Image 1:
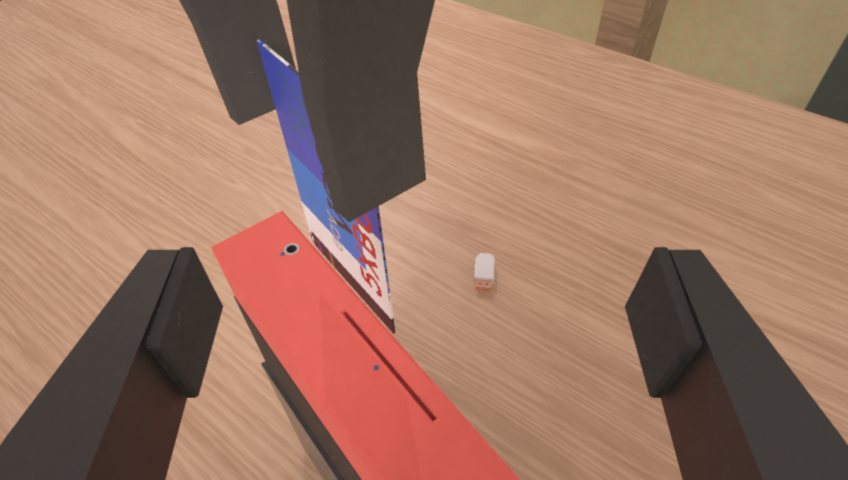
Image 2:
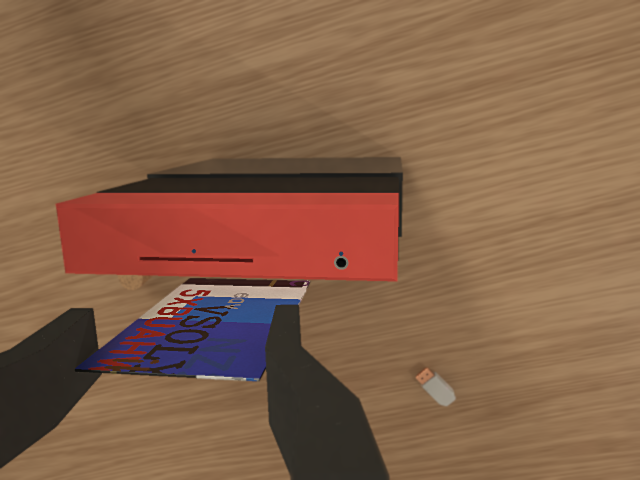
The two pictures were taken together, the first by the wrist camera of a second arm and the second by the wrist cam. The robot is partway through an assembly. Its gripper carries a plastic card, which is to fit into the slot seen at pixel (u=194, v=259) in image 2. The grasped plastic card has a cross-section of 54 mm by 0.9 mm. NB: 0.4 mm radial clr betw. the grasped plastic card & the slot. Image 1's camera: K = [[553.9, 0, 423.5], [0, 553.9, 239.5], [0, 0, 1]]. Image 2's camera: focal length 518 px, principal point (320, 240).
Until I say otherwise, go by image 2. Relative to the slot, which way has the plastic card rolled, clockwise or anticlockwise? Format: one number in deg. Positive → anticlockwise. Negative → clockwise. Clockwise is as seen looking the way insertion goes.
0
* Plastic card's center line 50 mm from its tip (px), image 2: (209, 324)
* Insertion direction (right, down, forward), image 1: [0.03, 0.67, 0.75]
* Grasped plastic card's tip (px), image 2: (249, 280)
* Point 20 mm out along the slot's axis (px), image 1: (380, 330)
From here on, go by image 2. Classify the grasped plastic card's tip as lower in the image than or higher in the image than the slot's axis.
Lower
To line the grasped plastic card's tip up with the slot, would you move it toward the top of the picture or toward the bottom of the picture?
Up
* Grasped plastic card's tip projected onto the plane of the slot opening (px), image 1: (354, 301)
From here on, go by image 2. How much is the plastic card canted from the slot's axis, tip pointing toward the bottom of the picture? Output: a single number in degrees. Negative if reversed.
0
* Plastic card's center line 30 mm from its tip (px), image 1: (339, 229)
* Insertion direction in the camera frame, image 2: [0.14, -0.23, 0.96]
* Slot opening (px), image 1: (386, 361)
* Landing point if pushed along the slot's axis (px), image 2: (255, 273)
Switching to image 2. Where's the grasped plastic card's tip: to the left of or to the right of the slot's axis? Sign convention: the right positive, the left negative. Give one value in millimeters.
29
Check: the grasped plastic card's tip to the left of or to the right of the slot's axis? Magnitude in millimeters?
Right, 29 mm
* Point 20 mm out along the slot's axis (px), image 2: (177, 272)
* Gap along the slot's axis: 10 mm
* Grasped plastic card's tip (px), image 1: (351, 285)
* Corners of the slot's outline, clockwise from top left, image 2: (140, 257), (250, 259), (250, 262), (140, 260)
